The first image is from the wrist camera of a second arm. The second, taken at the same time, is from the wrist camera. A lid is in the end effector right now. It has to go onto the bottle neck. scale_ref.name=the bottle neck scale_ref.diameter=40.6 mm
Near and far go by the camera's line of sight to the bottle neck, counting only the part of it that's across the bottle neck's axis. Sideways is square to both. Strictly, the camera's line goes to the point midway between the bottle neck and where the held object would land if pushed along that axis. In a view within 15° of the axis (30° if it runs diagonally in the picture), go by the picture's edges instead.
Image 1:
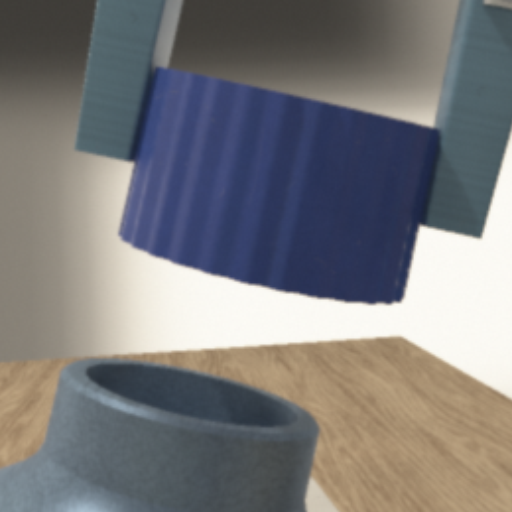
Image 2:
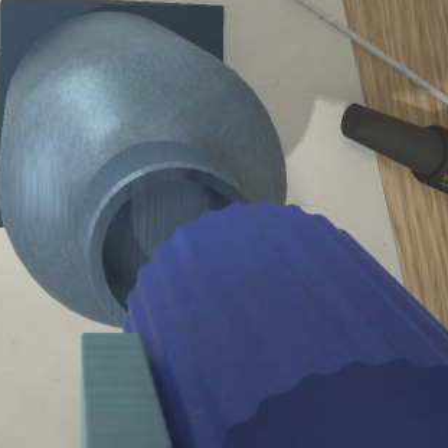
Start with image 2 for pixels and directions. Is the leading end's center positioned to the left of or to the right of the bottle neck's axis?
right

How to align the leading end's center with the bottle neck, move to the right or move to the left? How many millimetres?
6.5 mm left

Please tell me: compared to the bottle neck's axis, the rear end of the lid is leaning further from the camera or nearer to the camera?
further
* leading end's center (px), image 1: [260, 264]
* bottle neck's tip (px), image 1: [191, 392]
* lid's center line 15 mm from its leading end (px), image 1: [281, 171]
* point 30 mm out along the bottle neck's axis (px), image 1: [234, 200]
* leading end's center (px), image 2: [255, 329]
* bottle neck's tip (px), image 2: [177, 256]
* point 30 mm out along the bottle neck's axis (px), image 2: [246, 396]
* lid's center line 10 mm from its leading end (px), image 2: [290, 391]
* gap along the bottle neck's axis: 21.2 mm
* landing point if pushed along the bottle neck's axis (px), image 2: [205, 245]
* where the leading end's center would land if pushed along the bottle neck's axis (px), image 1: [231, 399]
